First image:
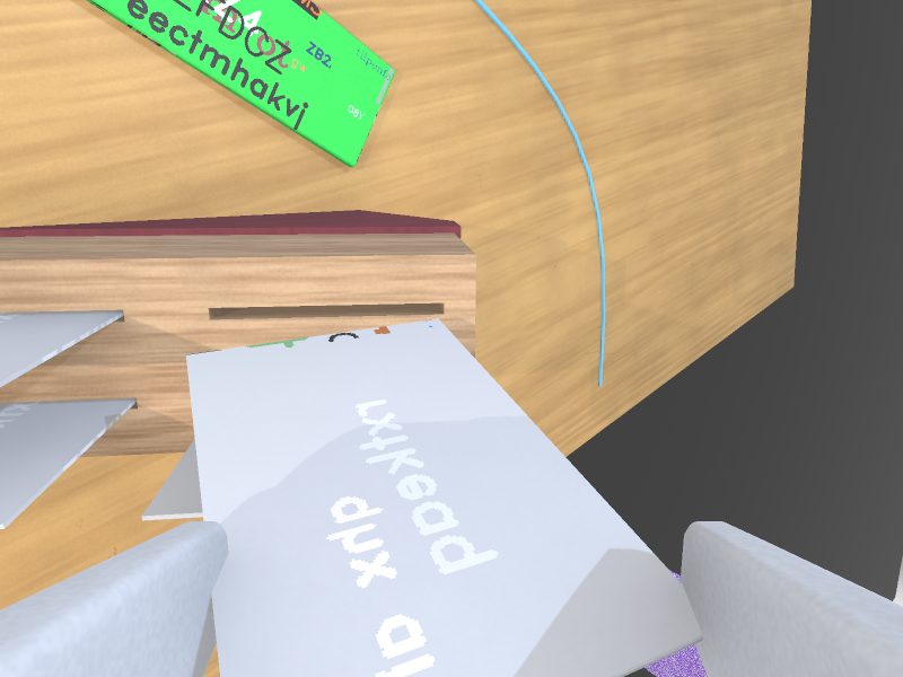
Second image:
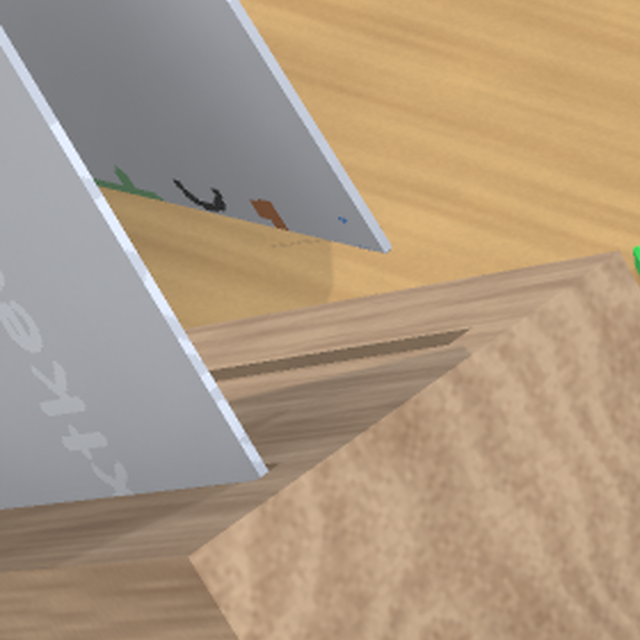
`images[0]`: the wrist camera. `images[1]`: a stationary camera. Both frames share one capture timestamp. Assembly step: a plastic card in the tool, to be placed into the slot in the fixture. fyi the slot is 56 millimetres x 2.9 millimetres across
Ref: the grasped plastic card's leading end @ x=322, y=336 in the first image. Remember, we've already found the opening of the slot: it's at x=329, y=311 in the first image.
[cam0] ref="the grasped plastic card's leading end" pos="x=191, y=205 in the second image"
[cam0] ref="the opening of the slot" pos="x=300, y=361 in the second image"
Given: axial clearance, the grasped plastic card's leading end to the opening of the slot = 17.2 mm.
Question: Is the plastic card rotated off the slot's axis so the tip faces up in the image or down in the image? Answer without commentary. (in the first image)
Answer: up

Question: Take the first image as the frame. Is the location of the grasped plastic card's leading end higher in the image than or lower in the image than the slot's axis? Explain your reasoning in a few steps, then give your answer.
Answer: Tip at x=322, y=336, slot at x=329, y=311
Gap along the axis ≈ 17.2 mm
Pushed straight in, it lands at x=329, y=317
Its miss has a component of 5.8 px down in the image
Scale that way ≈ 4.01 px/mm
Offset = 5.8 / 4.01 = 1.4 mm
=> lower

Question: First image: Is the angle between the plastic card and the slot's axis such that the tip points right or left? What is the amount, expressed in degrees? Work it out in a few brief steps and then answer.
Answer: Tip at x=322, y=336
50 mm back along its center line: x=401, y=487
If it were straight, that would be at x=286, y=439
The difference has a component of 109.6 px right
At about 7.17 px/mm, that's 109.6 / 7.17 = 15.3 mm
Its back end leans asin(15.3 / 50) = 18° that way, so its tip points left
=> left, 18 degrees

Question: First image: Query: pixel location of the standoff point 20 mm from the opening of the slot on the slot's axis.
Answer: x=320, y=333

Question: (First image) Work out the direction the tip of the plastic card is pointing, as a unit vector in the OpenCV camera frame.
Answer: [-0.41, -0.44, 0.80]

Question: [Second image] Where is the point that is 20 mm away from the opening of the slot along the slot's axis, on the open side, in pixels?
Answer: x=187, y=170

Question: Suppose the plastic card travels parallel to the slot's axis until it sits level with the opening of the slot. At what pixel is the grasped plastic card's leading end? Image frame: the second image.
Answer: x=288, y=369
